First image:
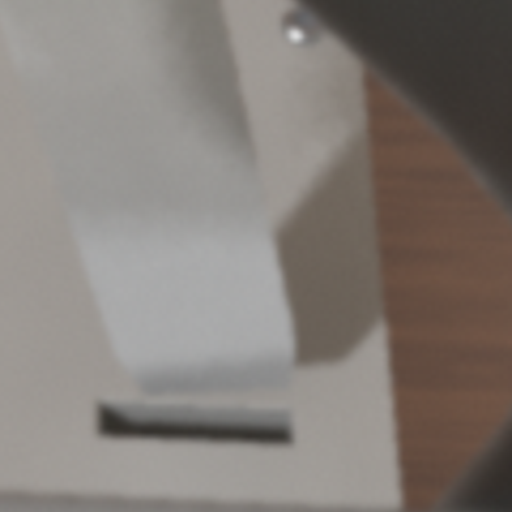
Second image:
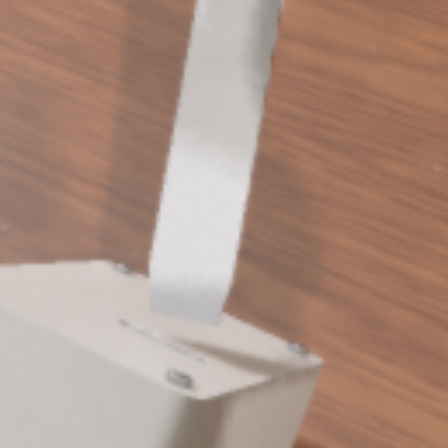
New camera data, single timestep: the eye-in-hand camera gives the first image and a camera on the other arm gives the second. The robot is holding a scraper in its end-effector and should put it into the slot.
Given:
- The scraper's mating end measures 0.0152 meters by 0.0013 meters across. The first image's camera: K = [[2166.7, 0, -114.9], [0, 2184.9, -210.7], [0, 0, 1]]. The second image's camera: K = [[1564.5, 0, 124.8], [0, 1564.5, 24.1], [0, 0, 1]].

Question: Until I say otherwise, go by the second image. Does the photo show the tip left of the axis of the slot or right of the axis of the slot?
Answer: right
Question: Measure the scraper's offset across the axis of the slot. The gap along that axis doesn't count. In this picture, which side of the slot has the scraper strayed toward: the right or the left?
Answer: It has strayed toward the right.
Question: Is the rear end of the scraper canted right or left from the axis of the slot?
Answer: left
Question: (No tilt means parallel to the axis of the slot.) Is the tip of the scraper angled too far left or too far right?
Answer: Too far right
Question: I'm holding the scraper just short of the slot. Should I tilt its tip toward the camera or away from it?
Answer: Away from the camera.
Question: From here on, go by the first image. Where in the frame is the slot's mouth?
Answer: (196, 421)
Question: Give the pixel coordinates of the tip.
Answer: (217, 388)
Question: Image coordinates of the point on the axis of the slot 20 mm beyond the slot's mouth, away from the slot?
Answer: (209, 310)
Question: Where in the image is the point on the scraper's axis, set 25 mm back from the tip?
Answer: (175, 242)
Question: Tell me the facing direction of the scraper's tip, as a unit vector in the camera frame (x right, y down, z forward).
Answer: [0.24, 0.66, 0.72]
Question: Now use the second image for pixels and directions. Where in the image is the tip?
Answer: (183, 318)
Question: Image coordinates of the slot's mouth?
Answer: (163, 341)
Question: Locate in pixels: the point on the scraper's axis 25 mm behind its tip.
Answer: (208, 174)
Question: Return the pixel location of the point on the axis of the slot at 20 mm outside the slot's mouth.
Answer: (204, 232)
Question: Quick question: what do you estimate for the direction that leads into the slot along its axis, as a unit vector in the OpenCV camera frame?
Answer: [-0.35, 0.94, 0.02]
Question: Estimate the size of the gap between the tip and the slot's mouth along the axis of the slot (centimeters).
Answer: 0.5 cm
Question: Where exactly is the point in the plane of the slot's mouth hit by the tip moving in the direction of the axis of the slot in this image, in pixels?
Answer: (173, 345)
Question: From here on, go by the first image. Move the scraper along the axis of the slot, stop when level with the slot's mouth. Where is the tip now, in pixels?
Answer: (213, 414)
